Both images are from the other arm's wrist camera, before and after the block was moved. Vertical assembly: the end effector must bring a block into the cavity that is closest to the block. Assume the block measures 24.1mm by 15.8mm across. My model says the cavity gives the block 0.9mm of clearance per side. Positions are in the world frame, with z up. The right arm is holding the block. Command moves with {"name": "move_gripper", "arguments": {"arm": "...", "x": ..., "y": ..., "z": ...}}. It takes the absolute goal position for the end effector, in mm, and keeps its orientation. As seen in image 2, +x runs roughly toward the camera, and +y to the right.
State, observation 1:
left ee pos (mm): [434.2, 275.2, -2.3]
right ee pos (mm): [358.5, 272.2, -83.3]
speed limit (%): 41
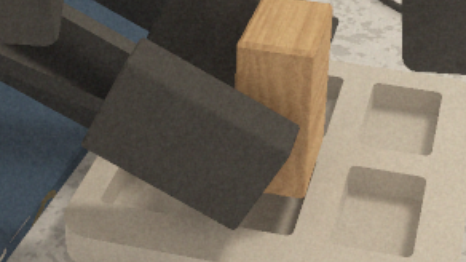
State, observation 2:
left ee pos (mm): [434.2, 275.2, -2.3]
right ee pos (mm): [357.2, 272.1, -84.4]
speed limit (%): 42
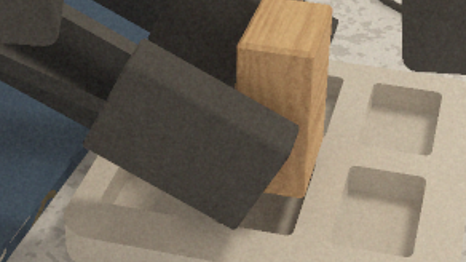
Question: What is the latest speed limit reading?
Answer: 42%
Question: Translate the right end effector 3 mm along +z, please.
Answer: {"name": "move_gripper", "arguments": {"arm": "right", "x": 357.2, "y": 272.1, "z": -81.4}}
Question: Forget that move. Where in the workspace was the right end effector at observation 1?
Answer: [358.5, 272.2, -83.3]
